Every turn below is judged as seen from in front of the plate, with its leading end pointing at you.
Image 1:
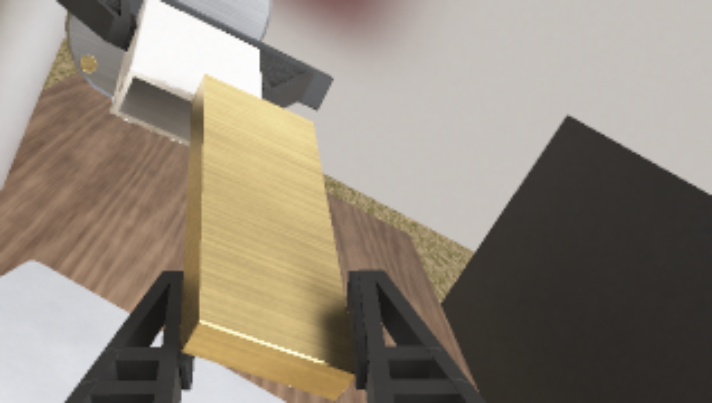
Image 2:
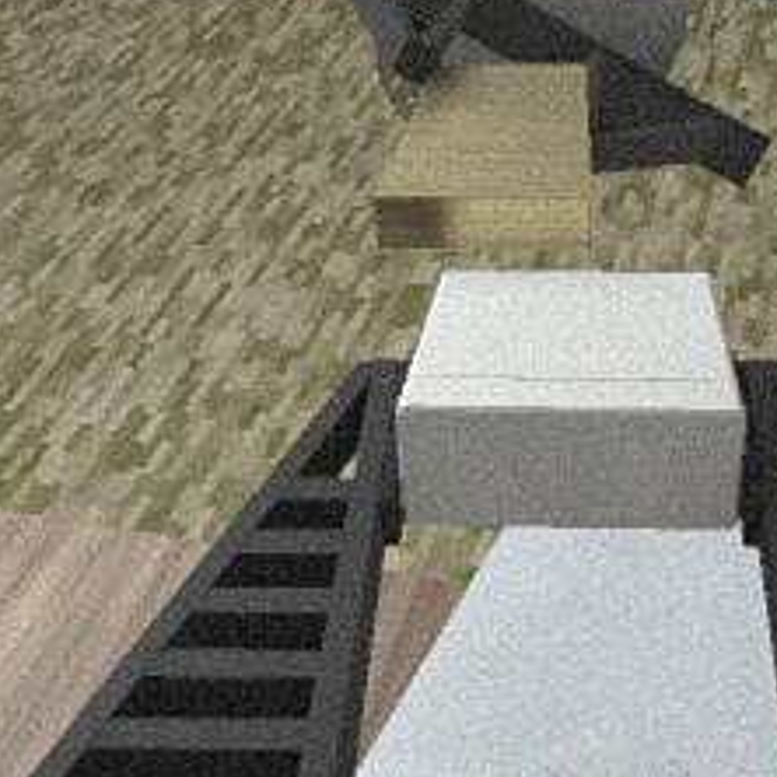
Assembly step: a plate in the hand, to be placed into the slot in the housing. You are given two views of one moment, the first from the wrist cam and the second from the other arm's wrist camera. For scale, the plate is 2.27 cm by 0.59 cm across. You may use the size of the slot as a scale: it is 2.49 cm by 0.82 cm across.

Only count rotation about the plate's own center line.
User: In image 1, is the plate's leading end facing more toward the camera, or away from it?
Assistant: Away
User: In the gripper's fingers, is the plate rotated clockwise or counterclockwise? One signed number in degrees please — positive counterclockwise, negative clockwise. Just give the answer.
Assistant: 28
